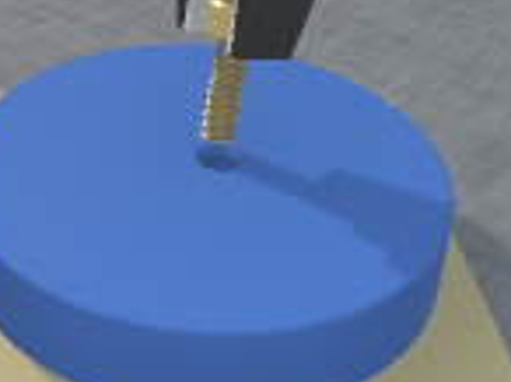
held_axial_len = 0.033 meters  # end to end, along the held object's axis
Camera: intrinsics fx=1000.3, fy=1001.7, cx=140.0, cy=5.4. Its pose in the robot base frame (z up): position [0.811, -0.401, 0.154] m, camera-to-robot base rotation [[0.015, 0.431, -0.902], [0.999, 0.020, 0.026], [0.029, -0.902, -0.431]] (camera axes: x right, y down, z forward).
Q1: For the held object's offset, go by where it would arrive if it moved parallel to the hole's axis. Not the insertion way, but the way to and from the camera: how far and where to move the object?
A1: 3 mm closer to the camera
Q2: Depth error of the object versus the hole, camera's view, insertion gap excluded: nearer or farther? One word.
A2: farther
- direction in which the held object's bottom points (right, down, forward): [-0.16, 0.96, 0.23]
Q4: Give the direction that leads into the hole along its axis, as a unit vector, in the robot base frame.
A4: [0.00, 0.00, -1.00]
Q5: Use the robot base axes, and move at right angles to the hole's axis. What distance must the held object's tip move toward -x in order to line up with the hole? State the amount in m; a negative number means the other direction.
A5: -0.003
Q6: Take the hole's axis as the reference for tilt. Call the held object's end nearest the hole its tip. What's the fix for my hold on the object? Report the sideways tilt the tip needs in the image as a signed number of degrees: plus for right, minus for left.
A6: 6°
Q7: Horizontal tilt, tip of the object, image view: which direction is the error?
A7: Left
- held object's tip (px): (216, 137)
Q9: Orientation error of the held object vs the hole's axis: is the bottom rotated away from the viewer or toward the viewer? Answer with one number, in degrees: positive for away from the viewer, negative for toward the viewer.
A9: -13
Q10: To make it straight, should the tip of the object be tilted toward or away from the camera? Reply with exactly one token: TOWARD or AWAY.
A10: AWAY
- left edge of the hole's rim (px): (202, 154)
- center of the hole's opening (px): (220, 156)
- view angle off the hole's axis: 56 deg
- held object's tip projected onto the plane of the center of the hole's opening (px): (215, 149)
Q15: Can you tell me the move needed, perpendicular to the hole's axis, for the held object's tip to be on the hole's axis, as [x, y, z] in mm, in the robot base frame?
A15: [3.0, 0.7, 0.0]
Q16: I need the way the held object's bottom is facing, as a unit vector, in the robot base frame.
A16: [0.21, -0.13, -0.97]
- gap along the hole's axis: 0.003 m
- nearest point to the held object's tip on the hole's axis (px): (221, 144)
